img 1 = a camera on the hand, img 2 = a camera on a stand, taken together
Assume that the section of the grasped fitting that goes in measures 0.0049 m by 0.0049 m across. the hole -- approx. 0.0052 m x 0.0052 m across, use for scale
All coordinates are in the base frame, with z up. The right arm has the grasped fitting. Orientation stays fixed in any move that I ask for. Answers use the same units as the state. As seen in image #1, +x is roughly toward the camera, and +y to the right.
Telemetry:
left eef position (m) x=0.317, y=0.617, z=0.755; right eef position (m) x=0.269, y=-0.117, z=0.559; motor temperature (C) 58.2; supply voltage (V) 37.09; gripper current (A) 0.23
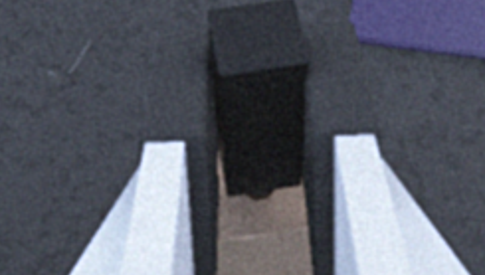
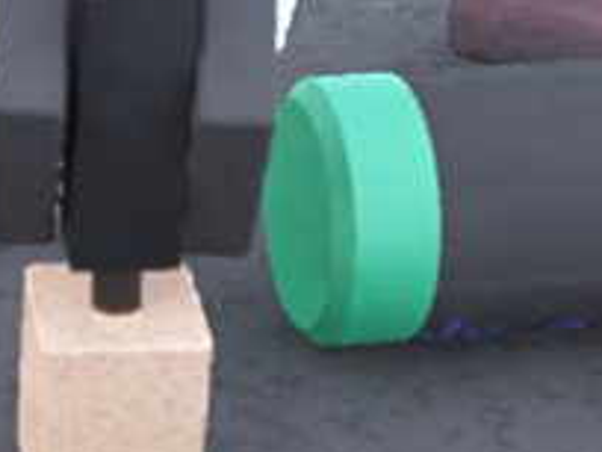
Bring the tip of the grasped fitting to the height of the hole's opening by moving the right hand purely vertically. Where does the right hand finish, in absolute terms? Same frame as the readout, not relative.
x=0.269, y=-0.117, z=0.558
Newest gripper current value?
0.23 A
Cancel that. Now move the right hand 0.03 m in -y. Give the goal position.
x=0.269, y=-0.147, z=0.559
